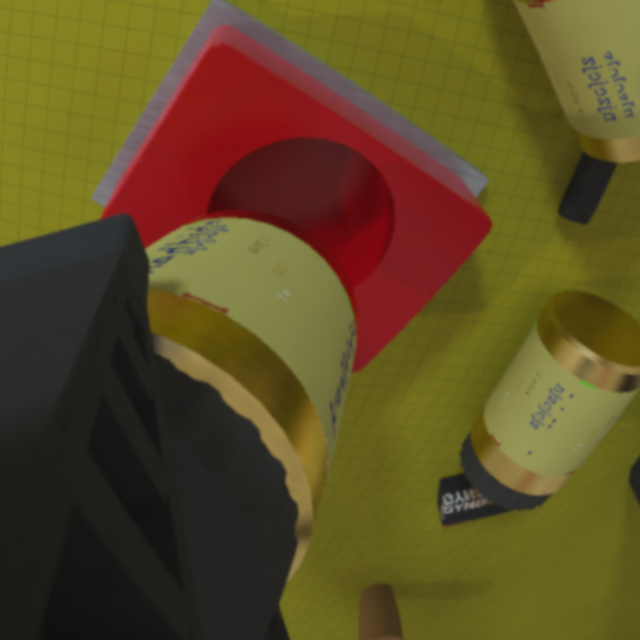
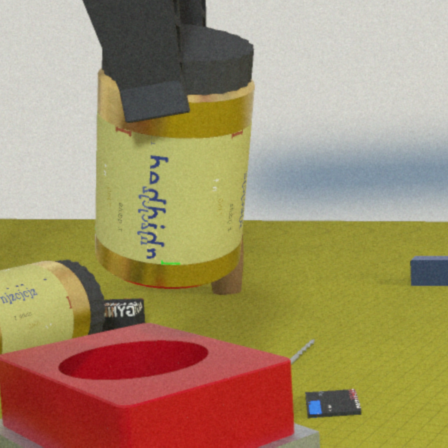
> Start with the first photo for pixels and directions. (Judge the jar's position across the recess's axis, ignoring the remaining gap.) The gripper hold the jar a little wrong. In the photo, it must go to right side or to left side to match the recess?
Right side
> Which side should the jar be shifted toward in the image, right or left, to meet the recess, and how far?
Right, 16.7 mm
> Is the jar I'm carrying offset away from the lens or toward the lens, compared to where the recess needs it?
It's offset away from the lens.
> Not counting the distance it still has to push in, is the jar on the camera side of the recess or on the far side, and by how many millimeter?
On the far side, 1.5 mm.
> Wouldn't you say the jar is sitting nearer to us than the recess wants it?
No
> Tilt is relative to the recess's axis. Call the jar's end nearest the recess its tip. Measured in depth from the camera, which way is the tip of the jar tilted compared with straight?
Away from the camera
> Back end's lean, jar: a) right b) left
b
